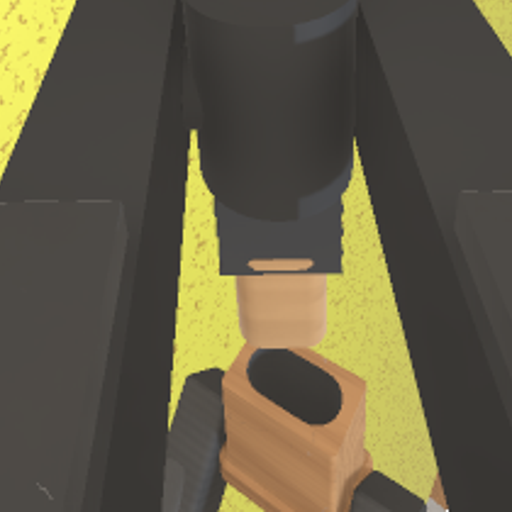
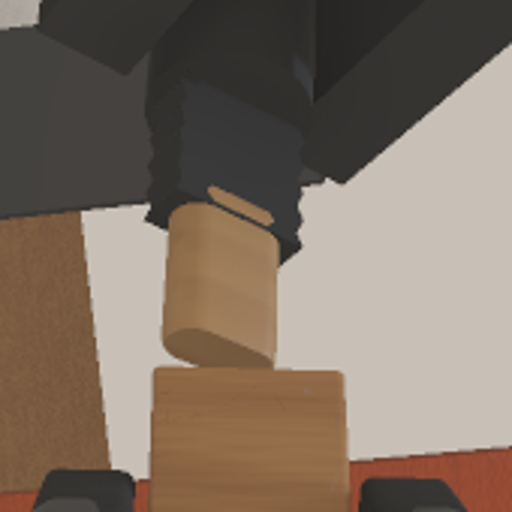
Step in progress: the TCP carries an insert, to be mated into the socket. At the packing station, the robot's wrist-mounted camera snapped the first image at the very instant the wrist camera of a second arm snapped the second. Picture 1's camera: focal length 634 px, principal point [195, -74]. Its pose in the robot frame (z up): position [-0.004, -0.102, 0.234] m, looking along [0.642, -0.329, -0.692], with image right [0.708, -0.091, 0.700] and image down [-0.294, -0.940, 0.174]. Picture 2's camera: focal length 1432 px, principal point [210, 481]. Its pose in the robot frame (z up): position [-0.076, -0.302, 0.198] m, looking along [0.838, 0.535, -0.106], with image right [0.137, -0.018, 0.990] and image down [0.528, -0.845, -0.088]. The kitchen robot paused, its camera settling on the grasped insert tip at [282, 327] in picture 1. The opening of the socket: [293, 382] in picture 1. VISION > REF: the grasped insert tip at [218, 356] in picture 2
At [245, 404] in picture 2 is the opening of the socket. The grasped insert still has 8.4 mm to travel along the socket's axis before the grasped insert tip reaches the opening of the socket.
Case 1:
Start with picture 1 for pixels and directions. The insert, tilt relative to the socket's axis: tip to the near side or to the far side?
far side
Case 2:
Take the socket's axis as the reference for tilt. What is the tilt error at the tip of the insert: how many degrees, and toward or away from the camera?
4° away from the camera
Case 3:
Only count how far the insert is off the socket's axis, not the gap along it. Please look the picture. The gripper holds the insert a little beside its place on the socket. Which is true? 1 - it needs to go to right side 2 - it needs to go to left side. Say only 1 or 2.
1
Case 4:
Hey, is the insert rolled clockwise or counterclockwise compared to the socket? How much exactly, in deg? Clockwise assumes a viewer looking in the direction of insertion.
32° counterclockwise
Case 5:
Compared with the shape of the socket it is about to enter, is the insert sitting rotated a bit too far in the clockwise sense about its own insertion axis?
No
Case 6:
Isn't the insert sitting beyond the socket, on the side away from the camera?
Yes
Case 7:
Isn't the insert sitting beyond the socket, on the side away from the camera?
Yes
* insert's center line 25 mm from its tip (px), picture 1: [277, 219]
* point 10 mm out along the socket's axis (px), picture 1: [292, 340]
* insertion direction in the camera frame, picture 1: [0.07, 0.94, 0.35]
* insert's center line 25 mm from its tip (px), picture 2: [225, 188]
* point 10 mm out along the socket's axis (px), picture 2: [245, 333]
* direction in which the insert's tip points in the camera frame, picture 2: [-0.04, 0.88, -0.48]
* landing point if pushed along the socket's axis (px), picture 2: [218, 415]
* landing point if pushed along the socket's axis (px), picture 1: [283, 362]
